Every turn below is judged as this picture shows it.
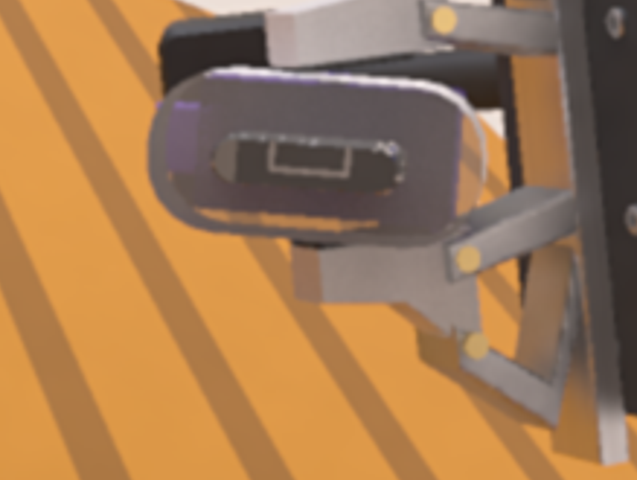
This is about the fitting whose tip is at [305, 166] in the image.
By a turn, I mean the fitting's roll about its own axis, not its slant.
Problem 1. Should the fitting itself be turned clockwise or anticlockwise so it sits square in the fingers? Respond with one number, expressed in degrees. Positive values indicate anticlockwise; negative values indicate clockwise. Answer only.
10
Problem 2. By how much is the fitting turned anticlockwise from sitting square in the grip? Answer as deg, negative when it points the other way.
-10
